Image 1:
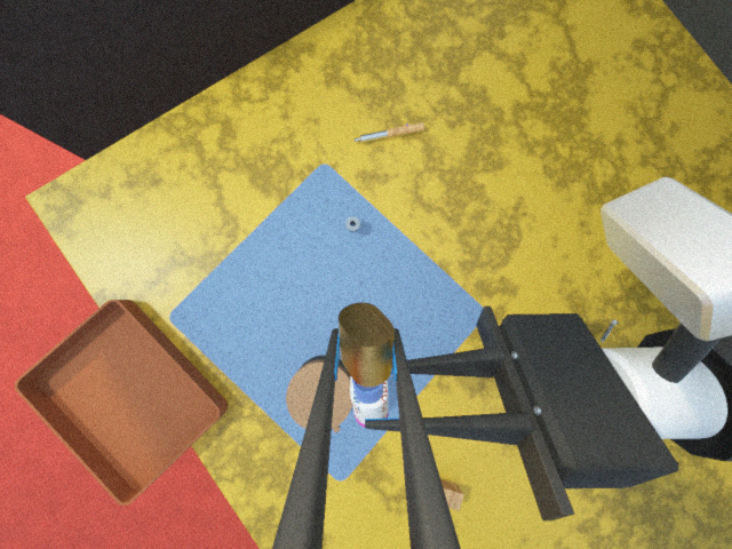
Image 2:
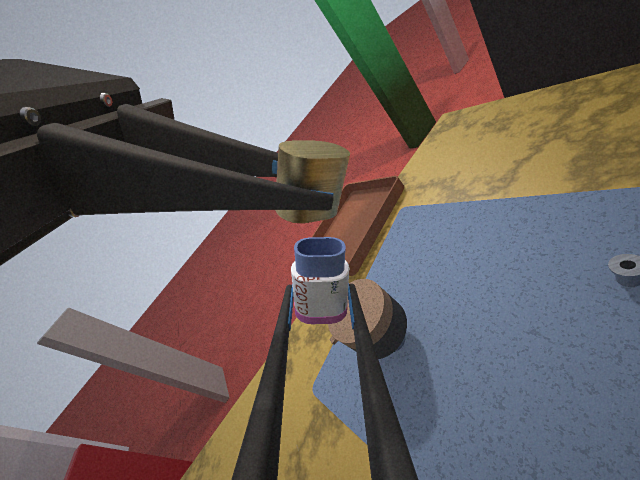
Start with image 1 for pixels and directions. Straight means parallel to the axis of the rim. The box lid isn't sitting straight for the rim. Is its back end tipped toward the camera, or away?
Away
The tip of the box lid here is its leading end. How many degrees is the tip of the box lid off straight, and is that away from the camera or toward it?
9°, toward the camera
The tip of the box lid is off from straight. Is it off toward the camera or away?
toward
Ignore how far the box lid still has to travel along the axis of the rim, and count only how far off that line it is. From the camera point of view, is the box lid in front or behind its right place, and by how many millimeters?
In front, 6 mm
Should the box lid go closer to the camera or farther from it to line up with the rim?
Farther
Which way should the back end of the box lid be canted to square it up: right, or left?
It should be canted left.
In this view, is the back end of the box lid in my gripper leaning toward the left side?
No
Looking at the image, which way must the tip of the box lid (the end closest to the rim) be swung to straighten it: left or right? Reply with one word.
right
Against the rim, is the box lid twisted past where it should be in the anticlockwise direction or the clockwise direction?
anticlockwise
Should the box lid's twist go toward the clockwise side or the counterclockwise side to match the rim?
clockwise
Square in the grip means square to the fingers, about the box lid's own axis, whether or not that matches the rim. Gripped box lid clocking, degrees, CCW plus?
+30°
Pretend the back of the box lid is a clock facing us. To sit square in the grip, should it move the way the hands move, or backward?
It should move the way the hands move, 30°.
